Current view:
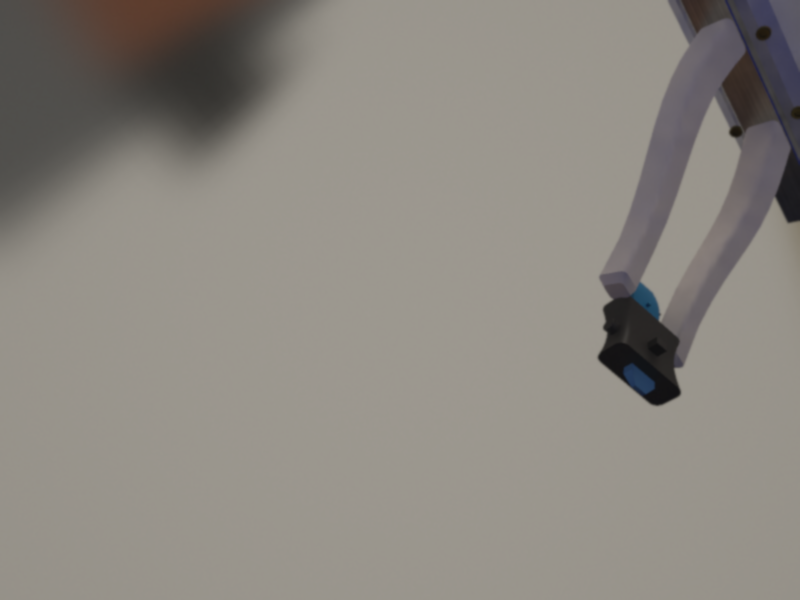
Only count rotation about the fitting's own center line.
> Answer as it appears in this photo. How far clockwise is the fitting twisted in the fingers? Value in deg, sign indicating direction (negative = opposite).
-16

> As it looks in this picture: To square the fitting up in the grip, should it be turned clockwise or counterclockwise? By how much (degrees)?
clockwise, 16°

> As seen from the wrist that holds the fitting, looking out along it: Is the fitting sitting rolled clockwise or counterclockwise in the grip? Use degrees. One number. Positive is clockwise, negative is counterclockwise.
16

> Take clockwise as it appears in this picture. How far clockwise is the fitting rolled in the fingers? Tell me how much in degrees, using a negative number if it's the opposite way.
-16
